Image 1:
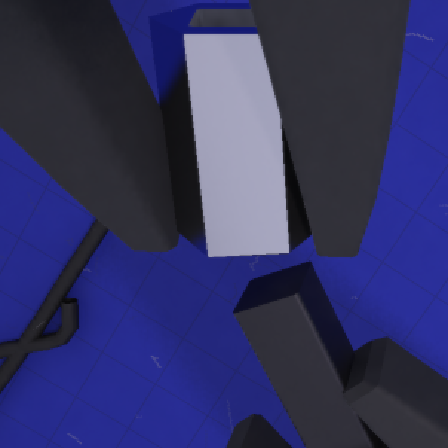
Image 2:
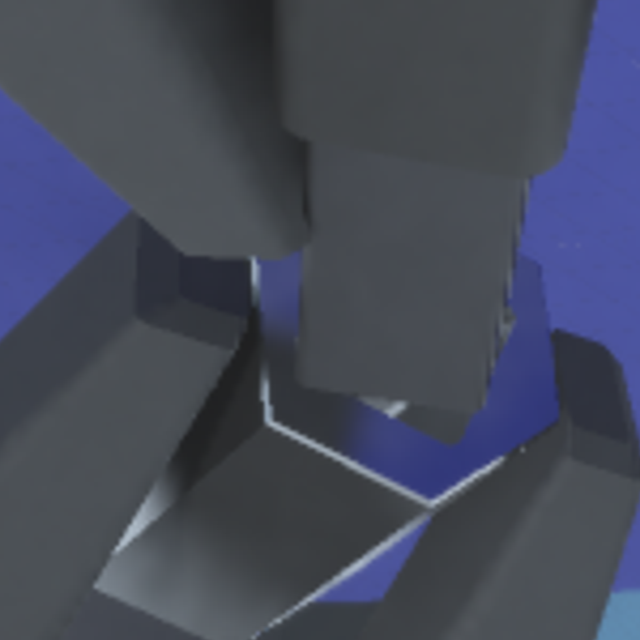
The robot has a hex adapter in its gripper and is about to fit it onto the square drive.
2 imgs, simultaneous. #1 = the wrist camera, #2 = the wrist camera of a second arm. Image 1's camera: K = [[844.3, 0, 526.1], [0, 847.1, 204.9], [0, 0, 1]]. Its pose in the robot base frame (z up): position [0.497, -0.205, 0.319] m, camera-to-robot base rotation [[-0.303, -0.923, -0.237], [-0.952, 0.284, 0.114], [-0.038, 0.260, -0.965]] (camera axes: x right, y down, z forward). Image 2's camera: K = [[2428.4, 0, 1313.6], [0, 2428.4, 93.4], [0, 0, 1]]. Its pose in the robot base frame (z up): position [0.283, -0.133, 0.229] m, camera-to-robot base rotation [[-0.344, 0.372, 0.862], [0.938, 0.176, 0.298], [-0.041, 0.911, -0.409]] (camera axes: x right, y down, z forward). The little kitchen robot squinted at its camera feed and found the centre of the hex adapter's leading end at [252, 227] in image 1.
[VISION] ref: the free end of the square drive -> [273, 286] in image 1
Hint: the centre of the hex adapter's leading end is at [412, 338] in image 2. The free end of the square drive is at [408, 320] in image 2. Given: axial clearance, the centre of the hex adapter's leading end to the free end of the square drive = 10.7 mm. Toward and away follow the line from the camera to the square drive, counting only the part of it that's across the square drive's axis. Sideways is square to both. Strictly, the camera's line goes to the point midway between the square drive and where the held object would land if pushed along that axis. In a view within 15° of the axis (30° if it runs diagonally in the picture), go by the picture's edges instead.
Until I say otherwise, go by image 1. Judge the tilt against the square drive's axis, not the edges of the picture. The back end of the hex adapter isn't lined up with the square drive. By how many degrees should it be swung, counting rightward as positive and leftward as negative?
-19°

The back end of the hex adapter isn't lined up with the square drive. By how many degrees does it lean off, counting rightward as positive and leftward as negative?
+19°

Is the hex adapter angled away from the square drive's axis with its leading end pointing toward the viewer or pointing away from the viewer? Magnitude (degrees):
Away, 10°

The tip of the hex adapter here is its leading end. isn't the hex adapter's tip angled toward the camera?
no

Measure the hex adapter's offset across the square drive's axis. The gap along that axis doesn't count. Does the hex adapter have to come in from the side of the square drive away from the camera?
Yes

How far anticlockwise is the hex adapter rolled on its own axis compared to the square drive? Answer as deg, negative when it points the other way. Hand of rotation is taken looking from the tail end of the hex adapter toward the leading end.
11

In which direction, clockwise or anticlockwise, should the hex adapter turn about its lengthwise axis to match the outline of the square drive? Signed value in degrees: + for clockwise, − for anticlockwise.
11

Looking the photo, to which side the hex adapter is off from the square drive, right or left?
Right

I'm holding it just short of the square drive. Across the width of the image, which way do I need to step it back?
To the left.
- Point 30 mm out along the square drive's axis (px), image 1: [198, 138]
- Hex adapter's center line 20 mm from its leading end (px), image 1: [244, 122]
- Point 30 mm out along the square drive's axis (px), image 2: [388, 484]
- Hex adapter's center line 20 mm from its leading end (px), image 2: [305, 428]
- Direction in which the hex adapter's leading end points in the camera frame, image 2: [0.66, -0.42, -0.62]
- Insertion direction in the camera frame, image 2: [0.35, -0.52, -0.78]
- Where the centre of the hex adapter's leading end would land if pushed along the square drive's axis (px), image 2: [420, 273]
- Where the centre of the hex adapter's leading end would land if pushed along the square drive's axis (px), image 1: [277, 276]
